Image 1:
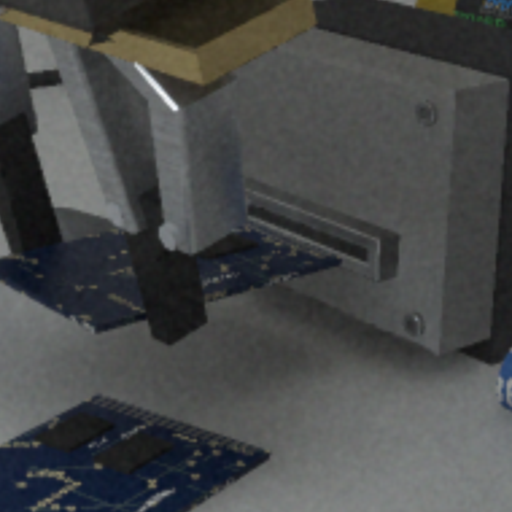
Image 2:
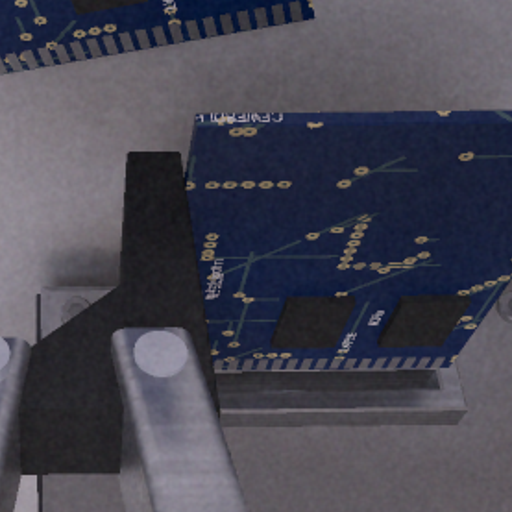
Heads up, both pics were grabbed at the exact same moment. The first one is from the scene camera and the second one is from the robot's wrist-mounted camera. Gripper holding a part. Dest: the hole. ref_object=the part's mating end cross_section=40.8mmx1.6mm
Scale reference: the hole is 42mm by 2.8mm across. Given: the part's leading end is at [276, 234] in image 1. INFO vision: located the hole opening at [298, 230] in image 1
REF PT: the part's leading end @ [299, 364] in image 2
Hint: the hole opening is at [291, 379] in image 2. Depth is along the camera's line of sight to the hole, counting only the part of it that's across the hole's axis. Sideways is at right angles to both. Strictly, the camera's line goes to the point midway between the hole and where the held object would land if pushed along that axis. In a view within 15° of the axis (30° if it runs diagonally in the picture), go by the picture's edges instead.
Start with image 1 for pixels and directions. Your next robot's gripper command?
It's lined up and straight, so slide it straight in.
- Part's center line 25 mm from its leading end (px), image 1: [183, 258]
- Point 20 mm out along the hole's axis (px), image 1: [226, 248]
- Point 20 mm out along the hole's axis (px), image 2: [317, 320]
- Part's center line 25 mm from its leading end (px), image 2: [335, 284]
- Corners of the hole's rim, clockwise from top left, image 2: [144, 371], [436, 368], [440, 387], [145, 390]
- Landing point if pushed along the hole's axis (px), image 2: [292, 381]
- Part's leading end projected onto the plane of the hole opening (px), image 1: [298, 228]
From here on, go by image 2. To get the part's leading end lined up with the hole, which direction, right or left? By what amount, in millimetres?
0 mm
